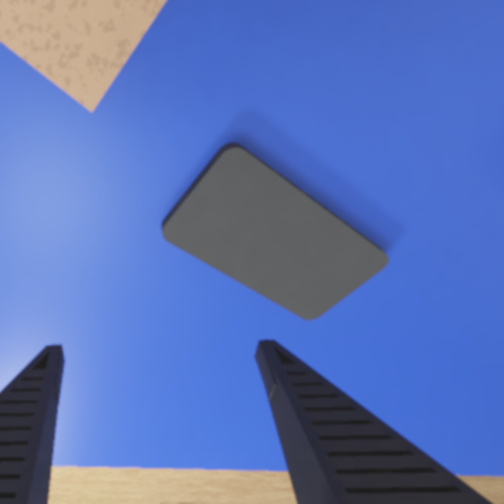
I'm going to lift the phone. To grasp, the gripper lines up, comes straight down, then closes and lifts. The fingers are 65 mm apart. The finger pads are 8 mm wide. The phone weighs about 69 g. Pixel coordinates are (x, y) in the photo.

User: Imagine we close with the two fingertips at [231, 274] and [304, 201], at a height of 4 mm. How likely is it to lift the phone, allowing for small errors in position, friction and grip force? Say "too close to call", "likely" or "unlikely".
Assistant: unlikely
